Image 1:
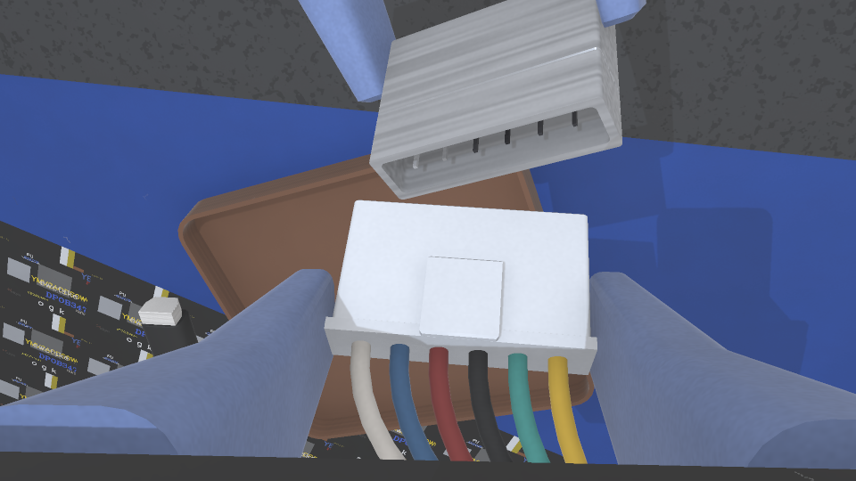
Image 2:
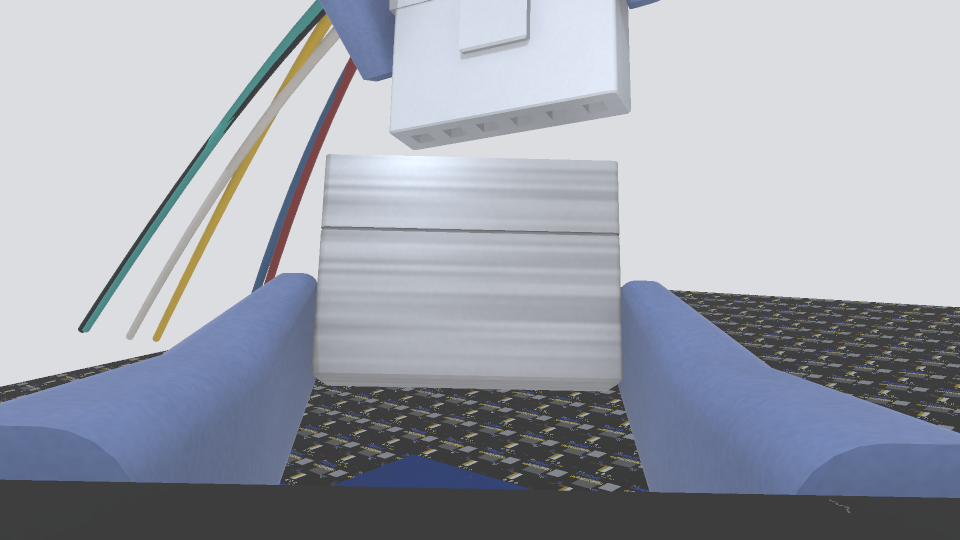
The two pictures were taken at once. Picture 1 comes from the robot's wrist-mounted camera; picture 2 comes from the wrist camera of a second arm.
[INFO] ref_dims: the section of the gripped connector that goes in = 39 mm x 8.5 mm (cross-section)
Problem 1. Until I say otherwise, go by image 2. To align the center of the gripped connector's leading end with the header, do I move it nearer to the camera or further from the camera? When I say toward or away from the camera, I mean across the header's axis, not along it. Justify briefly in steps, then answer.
Image 2: leading end at x=505, y=123, header at x=471, y=172
Image 1: leading end at x=469, y=220, header at x=490, y=153
Let g be the gap along the axis, d the offset away from image 2's camera, and s the offset to the right in image 2
s ≈ 5.2 mm
In image 2 it looks 7.9 mm out along the axis: 0.93 g - 0.36 d + 0.01 s = 7.9
In image 1 it looks 11.6 mm out along the axis: 0.76 g + 0.59 d + 0.28 s = 11.6
Solving: g = 10.1 mm, d = 4.2 mm
Answer: nearer

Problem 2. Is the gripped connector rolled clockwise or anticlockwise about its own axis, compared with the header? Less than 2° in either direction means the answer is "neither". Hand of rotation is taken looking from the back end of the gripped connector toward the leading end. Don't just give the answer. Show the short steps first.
Across its leading end, its midline runs from x=400, y=142 to x=624, y=102
Matched to the header, that would run from x=383, y=120 to x=627, y=126
So it's rolled about 26° clockwise
Answer: clockwise

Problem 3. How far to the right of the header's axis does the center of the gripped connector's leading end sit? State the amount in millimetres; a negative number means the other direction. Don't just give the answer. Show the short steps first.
Leading end at x=505, y=123, header at x=471, y=172
Gap along the axis ≈ 10.0 mm
Pushed straight in, it lands at x=505, y=182
Its miss has a component of 33.4 px to the right
Scale that way ≈ 6.47 px/mm
Offset = 33.4 / 6.47 = 5.2 mm
Answer: +5.2

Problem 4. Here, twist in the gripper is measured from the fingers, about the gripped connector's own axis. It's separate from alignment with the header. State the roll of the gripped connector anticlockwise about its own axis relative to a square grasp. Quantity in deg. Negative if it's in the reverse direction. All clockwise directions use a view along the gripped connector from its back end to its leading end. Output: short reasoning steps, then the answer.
Across its leading end, its midline runs from x=400, y=142 to x=624, y=102
Square in the fingers, that would run from x=400, y=142 to x=625, y=102
So it's rolled about 0°
Answer: 0
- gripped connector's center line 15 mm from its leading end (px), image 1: x=463, y=296
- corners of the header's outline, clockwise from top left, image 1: x=379, y=164, x=595, y=105, x=611, y=141, x=403, y=193
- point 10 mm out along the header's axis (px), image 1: x=487, y=200
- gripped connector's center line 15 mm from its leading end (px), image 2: x=506, y=39
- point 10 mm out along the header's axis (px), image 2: x=473, y=111
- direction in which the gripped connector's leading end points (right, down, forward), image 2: [-0.02, 0.97, -0.25]
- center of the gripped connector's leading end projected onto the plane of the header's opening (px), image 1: x=473, y=175

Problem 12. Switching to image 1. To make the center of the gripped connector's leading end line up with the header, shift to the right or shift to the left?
right
